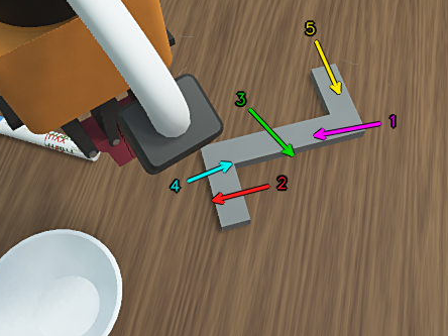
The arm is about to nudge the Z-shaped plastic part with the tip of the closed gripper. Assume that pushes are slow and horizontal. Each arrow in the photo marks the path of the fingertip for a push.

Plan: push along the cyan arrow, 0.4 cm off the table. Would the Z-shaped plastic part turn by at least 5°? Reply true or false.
false
